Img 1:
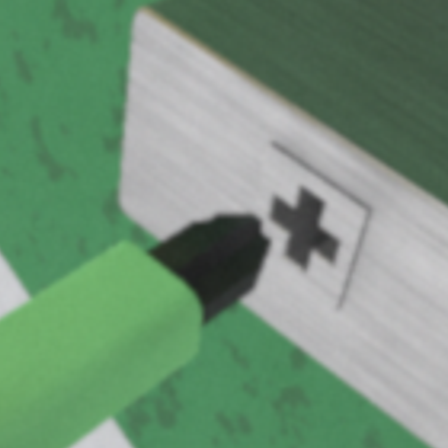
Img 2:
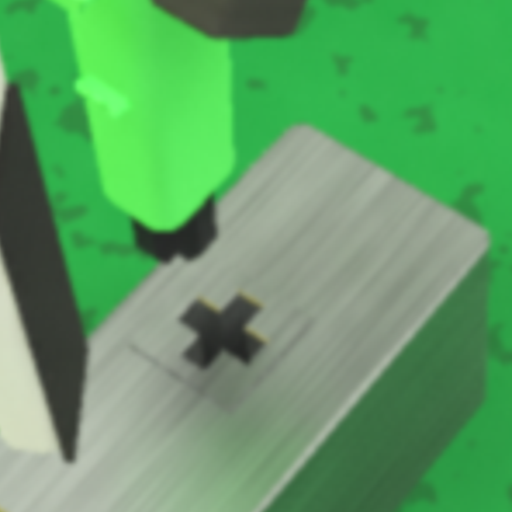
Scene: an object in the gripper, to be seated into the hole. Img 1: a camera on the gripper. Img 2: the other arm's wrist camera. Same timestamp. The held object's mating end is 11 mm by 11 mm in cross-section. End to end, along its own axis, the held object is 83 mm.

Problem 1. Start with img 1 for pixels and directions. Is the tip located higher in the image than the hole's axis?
yes

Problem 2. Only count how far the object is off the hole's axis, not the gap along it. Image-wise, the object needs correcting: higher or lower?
Lower

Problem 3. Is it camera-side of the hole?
Yes.

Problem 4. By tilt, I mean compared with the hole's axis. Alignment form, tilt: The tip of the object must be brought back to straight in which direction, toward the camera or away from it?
The tip must be brought back 5° away from the camera.

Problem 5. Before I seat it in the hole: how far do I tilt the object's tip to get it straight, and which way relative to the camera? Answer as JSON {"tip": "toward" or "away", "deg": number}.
{"tip": "away", "deg": 5}

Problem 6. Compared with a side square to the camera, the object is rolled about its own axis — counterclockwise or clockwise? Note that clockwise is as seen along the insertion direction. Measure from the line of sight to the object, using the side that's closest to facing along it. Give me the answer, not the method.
counterclockwise

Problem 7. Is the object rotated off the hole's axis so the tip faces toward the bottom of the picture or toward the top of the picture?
up

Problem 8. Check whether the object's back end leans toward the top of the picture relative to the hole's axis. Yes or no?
no
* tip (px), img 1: (256, 232)
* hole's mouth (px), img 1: (302, 230)
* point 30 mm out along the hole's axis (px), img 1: (143, 329)
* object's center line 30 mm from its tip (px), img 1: (74, 356)
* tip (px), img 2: (177, 247)
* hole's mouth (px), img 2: (221, 329)
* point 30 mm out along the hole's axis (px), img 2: (194, 191)
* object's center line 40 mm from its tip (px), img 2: (154, 55)
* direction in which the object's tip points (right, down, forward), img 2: [-0.06, 0.48, 0.88]
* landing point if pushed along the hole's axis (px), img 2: (188, 300)
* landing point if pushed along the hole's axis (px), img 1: (318, 195)

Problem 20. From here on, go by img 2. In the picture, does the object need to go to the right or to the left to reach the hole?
It needs to go to the right.

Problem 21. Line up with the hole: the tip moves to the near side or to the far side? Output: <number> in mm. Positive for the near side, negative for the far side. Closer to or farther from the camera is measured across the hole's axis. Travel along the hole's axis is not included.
5.4
